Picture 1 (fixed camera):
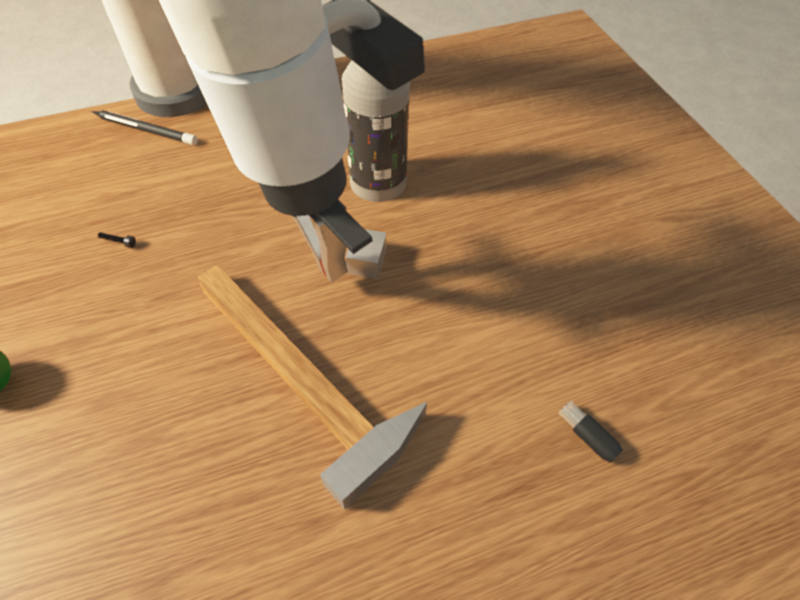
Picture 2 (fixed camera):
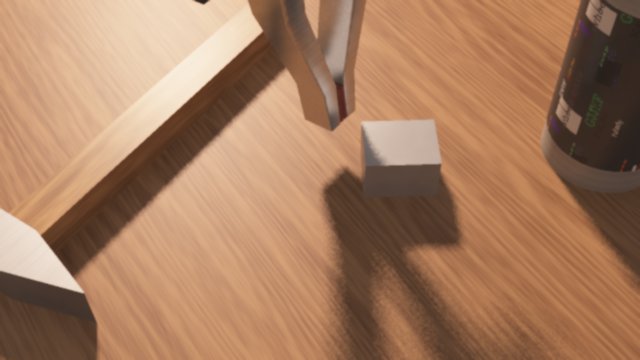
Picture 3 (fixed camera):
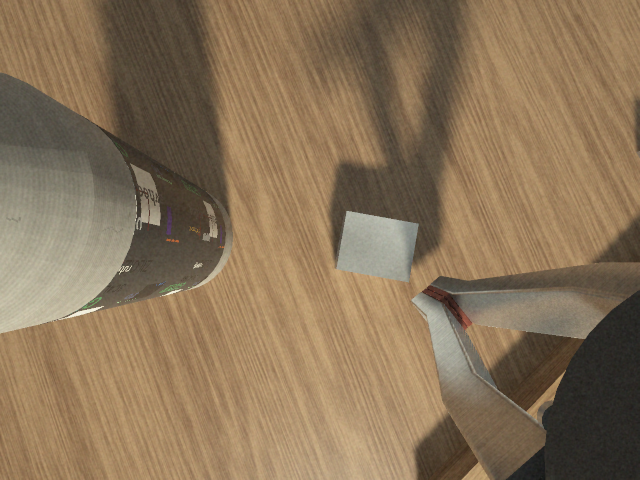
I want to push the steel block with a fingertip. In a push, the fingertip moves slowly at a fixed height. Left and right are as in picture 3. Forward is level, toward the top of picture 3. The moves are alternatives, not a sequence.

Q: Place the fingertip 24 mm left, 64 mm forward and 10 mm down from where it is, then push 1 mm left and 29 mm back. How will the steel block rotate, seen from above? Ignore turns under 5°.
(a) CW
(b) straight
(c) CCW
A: b

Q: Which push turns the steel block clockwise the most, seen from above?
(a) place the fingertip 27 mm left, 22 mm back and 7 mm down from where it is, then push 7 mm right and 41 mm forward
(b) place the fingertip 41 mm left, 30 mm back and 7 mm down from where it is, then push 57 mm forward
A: (b)
